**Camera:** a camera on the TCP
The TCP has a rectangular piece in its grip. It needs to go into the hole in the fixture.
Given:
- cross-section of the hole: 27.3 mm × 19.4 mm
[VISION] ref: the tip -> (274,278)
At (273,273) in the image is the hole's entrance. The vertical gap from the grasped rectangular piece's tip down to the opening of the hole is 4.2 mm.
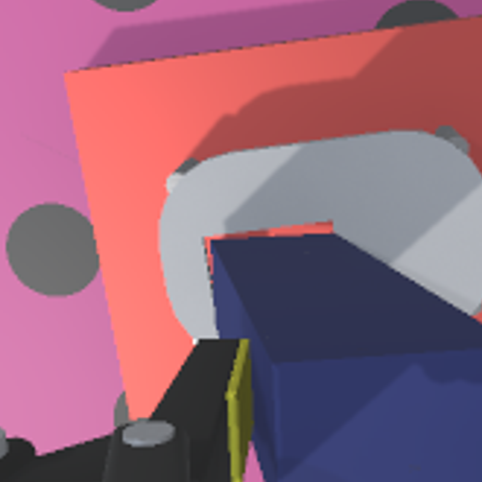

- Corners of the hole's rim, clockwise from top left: (202,237), (332,220), (344,309), (217,325)
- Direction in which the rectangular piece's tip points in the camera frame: [-0.16, -0.18, 0.97]
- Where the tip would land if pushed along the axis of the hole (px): (275,273)
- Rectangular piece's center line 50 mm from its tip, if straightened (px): (259,352)

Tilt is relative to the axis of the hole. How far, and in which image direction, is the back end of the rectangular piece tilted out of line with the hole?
9° to the right

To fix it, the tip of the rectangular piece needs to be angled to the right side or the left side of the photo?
It needs to be angled to the right side.

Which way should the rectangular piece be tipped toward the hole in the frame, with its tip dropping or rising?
rising

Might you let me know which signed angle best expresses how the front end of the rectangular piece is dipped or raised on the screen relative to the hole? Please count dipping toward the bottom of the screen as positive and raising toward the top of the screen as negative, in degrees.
+5°

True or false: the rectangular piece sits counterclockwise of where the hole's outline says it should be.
False.

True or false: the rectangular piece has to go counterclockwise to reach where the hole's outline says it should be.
True.
